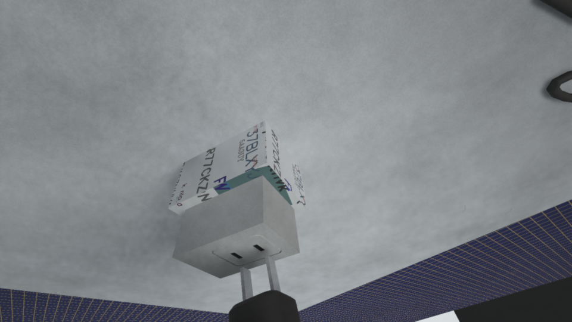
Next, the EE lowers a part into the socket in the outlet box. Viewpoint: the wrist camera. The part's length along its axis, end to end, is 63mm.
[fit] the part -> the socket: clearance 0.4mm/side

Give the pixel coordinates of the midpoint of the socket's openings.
(247, 251)

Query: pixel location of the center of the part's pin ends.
(257, 263)

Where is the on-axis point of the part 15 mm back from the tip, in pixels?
(262, 299)

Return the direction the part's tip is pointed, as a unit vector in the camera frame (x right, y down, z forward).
[-0.23, -0.66, 0.71]

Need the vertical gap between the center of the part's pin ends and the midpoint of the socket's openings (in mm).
6.9

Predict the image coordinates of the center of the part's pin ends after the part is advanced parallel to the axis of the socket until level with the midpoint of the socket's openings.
(257, 248)

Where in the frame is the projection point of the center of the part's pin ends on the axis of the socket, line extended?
(247, 266)

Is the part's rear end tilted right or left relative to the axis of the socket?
Right

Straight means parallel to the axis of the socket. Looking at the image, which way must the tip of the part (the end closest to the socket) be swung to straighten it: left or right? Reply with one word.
right
